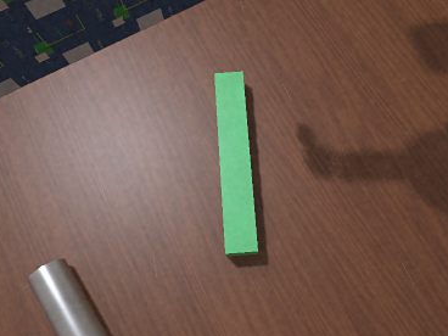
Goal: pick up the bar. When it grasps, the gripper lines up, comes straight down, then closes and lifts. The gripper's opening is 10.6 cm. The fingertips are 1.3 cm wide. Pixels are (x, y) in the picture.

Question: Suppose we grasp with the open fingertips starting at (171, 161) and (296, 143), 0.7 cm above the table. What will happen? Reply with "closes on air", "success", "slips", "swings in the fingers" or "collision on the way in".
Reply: success
